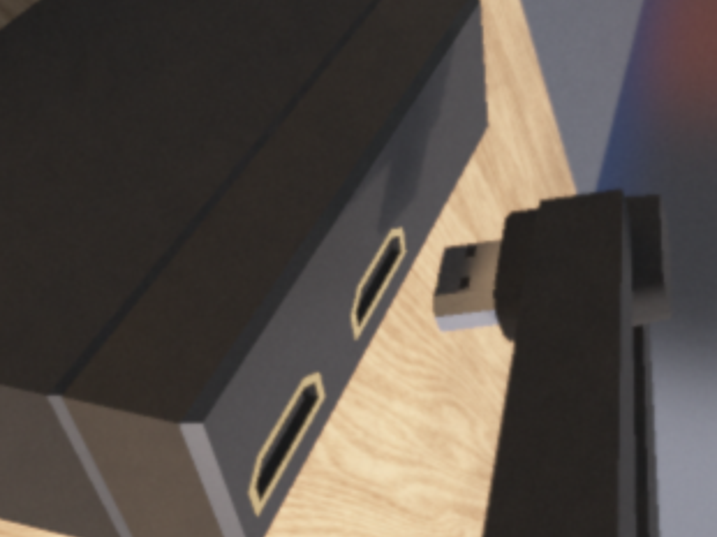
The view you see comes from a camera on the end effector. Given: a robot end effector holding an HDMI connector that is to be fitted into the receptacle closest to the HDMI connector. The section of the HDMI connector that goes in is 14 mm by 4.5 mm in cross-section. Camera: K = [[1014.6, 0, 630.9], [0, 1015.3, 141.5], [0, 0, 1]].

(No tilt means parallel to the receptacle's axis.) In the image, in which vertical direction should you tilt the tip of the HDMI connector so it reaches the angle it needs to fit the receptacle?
Up

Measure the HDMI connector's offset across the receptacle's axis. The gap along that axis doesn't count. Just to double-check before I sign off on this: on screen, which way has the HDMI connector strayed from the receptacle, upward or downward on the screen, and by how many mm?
Upward, 0.7 mm
